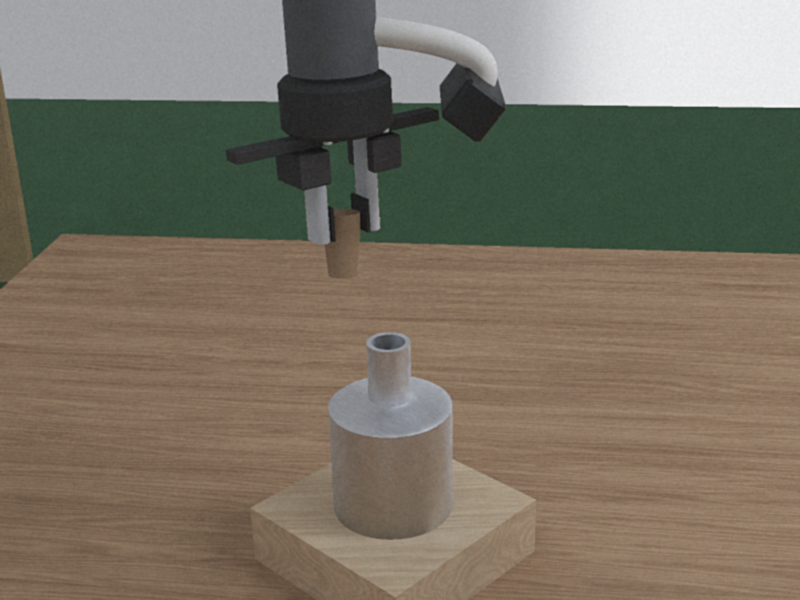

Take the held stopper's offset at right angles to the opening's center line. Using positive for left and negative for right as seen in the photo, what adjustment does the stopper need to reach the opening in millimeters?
-23.7 mm
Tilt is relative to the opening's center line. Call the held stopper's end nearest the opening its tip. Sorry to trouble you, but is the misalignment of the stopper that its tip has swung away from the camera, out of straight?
No
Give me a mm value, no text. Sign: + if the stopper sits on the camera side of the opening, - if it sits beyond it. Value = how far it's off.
14.6
